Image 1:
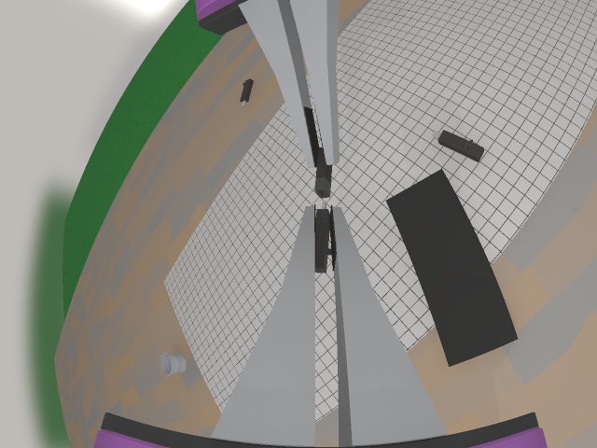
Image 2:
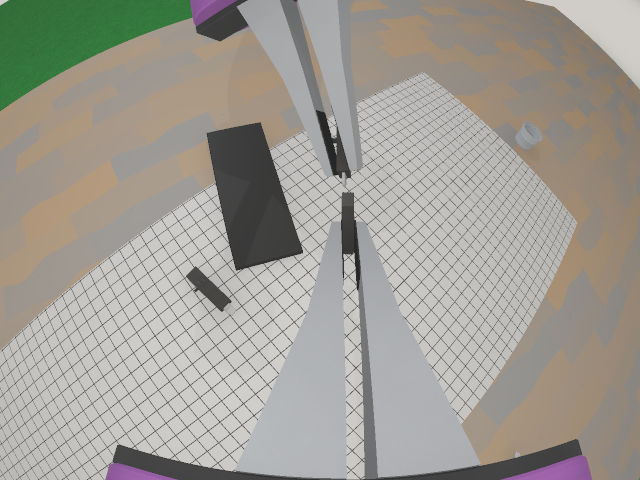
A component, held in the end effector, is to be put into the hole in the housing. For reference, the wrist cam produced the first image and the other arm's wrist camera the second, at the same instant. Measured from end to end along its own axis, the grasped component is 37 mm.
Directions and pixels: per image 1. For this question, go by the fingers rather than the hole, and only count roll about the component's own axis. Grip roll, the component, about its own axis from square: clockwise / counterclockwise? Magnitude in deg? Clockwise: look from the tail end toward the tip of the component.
Unclear from this view: probably between 22° clockwise and 24° counterclockwise. I'd look again from closer, or from another side.
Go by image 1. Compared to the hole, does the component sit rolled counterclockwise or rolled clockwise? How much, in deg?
Unclear from this view: somewhere between 32° clockwise and 14° counterclockwise. I'd look again from closer, or from another side.
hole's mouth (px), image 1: (322, 193)
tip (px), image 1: (324, 202)
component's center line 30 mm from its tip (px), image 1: (320, 256)
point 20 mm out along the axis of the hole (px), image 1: (319, 227)
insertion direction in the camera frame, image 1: [0.11, -0.91, 0.39]
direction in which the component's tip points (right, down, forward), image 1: [0.11, -0.91, 0.39]
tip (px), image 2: (344, 185)
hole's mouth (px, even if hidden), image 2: (347, 195)
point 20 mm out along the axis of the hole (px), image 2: (347, 160)
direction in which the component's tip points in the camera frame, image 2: [-0.02, 0.97, -0.25]
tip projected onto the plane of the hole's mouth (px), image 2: (344, 195)
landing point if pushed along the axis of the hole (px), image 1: (325, 193)
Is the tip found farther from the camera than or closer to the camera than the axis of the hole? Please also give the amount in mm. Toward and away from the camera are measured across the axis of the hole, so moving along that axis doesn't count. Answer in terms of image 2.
closer, 0.3 mm
